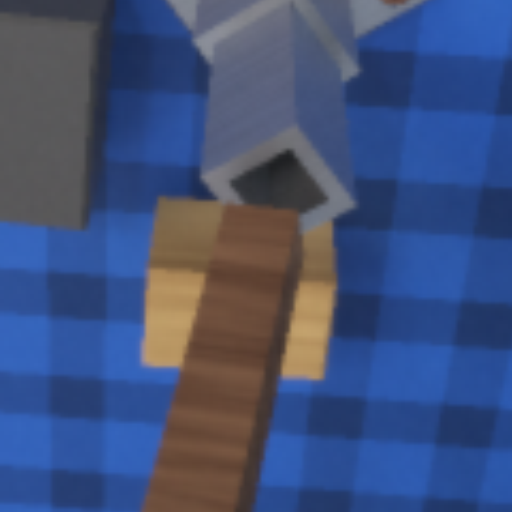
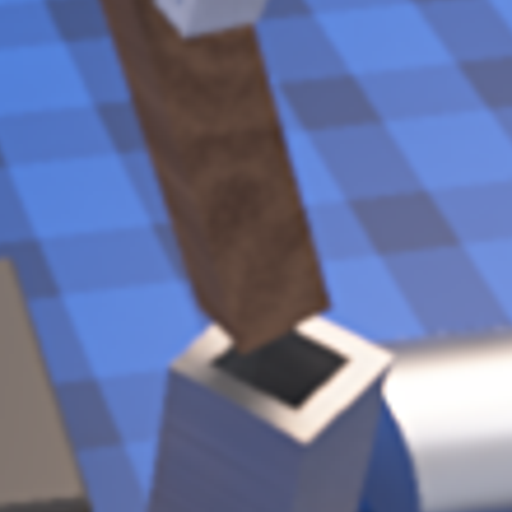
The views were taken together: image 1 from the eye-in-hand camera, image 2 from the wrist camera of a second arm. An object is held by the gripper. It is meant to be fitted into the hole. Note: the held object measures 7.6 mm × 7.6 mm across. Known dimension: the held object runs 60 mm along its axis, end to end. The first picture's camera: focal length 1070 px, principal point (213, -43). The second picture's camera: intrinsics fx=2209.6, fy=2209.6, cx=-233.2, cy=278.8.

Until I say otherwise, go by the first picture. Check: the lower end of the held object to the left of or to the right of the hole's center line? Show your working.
Leading end at (265, 228), hole at (279, 191)
Gap along the axis ≈ 4.6 mm
Pushed straight in, it lands at (265, 202)
Its miss has a component of 13.3 px to the left
Scale that way ≈ 9.26 px/mm
Offset = 13.3 / 9.26 = 1.4 mm
Answer: left

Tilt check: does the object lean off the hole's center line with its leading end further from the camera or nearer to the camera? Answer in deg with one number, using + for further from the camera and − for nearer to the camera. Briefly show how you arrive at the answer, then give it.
Leading end at (265, 228)
20 mm back along its center line: (222, 412)
If it were straight, that would be at (265, 373)
The difference has a component of 50.2 px further from the camera
At about 8.42 px/mm, that's 50.2 / 8.42 = 6.0 mm
Its back end leans asin(6.0 / 20) = 17° that way, so its leading end points nearer to the camera
Answer: -17

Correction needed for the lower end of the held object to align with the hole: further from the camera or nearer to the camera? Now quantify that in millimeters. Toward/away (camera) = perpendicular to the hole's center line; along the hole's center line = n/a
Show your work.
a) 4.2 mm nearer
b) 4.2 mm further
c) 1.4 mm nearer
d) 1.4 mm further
The first picture: leading end at (265, 228), hole at (279, 191)
The second picture: leading end at (264, 308), hole at (281, 361)
Let g be the gap along the axis, d the offset away from the first picture's camera, and s the offset to the right in the first picture
s ≈ -1.4 mm
In the first picture it looks 3.8 mm out along the axis: 0.59 g + 0.81 d + 0.01 s = 3.8
In the second picture it looks 3.7 mm out along the axis: 0.74 g - 0.35 d - 0.57 s = 3.7
Solving: g = 4.6 mm, d = 1.4 mm
Answer: c

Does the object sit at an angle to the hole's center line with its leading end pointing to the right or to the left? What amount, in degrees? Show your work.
Leading end at (265, 228)
20 mm back along its center line: (222, 412)
If it were straight, that would be at (265, 373)
The difference has a component of 44.0 px to the left
At about 11.21 px/mm, that's 44.0 / 11.21 = 3.9 mm
Its back end leans asin(3.9 / 20) = 11° that way, so its leading end points to the right
Answer: 11 degrees right

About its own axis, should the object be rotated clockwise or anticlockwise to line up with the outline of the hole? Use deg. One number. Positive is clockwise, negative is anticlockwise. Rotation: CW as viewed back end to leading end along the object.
-29
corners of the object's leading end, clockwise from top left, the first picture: (225, 202), (298, 210), (304, 254), (234, 245)
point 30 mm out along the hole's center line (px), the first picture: (282, 411)
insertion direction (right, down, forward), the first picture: [0.05, -0.40, 0.91]
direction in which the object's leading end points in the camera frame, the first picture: [0.23, -0.65, 0.72]
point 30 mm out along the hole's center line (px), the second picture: (344, 36)
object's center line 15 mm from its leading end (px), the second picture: (215, 146)
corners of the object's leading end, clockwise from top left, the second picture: (197, 306), (284, 263), (333, 309), (242, 354)
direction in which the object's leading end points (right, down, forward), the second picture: [0.35, 0.78, 0.52]
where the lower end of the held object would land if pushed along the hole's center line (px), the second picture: (255, 352)

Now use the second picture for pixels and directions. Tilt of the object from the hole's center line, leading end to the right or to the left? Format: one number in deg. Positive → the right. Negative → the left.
21
